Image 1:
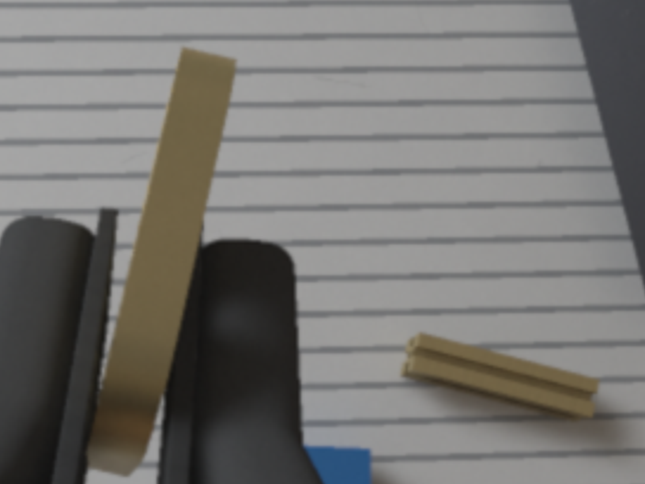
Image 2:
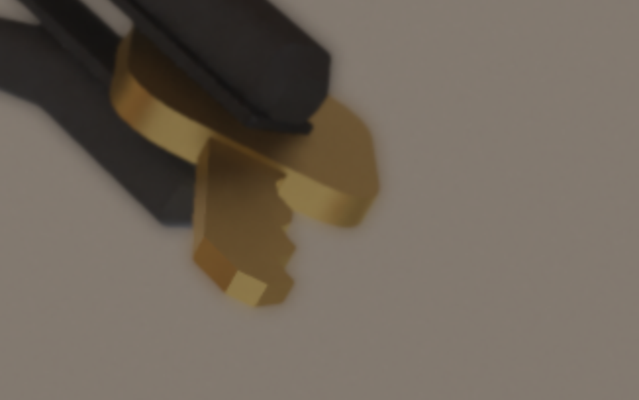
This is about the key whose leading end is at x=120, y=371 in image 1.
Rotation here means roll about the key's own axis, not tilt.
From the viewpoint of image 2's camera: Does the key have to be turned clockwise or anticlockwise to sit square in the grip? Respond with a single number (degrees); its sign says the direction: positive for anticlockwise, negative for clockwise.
-6

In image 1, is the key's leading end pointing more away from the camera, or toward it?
Away
